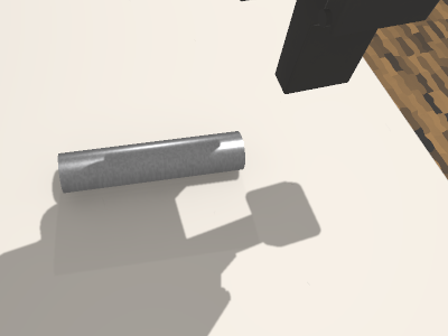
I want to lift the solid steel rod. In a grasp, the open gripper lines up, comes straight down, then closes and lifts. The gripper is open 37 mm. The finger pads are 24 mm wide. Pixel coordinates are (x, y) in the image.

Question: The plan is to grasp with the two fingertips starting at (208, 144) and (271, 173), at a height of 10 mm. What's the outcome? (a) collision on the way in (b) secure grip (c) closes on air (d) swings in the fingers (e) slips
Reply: a
